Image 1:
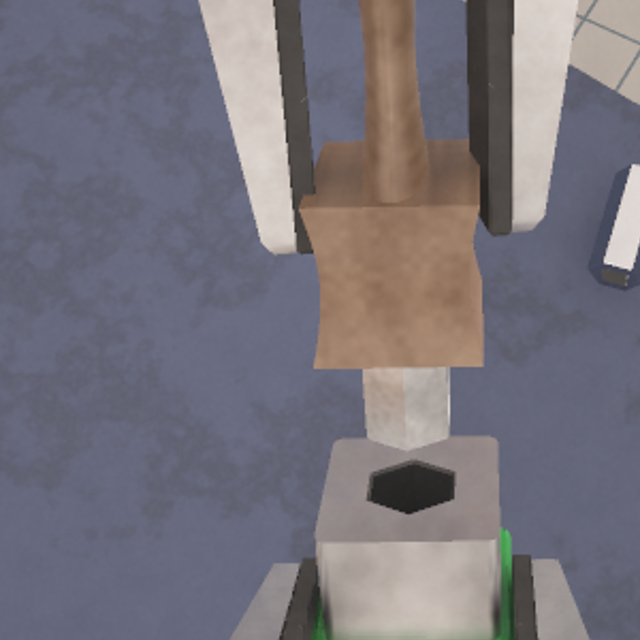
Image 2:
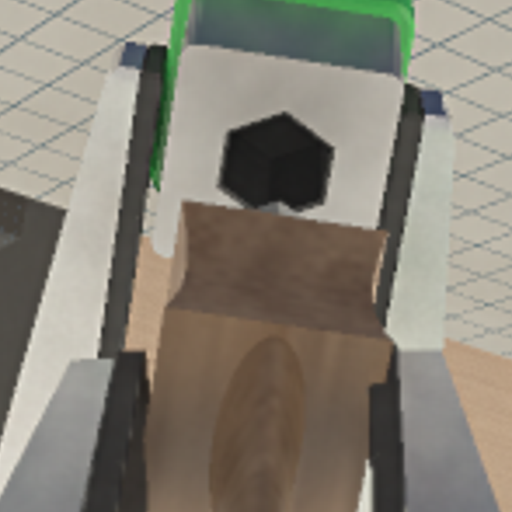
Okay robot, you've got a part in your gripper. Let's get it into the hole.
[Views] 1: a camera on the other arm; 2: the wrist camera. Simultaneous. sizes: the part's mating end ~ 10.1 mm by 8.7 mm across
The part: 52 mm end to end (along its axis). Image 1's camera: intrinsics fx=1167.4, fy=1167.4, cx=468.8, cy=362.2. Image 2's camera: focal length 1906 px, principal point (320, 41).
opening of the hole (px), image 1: (411, 485)
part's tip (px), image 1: (409, 427)
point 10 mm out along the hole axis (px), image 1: (407, 409)
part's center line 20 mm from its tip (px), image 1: (400, 256)
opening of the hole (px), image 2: (275, 168)
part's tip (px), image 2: (270, 250)
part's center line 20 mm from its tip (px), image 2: (261, 377)
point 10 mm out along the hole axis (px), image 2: (272, 220)
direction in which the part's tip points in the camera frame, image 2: [0.01, -0.38, 0.92]
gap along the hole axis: 0.95 cm
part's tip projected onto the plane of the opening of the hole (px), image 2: (274, 199)
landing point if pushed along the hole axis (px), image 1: (413, 501)
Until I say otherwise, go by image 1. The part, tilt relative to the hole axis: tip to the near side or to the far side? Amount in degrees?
0 degrees
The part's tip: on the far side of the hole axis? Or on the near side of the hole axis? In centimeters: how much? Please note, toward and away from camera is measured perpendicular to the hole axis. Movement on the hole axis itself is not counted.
0.31 cm to the near side
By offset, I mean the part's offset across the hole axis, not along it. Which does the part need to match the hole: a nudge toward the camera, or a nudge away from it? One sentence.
It needs a nudge away from the camera.
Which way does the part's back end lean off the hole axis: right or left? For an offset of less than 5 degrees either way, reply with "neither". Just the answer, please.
neither
